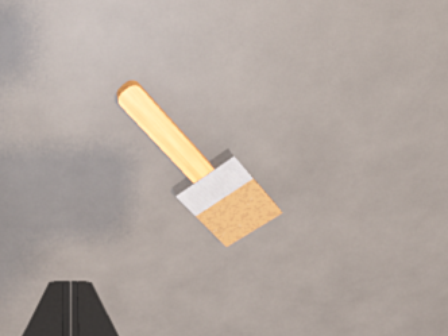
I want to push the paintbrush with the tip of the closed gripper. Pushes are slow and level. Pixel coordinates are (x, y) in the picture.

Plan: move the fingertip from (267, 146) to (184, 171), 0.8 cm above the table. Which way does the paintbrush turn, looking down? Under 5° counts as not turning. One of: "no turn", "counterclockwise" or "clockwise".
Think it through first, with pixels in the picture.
In the picture, it goes mostly left.
The center of mass is at (206, 177).
The push's line passes above the center of mass.
Pushing left, above the center of mass, turns it counterclockwise.
Answer: counterclockwise
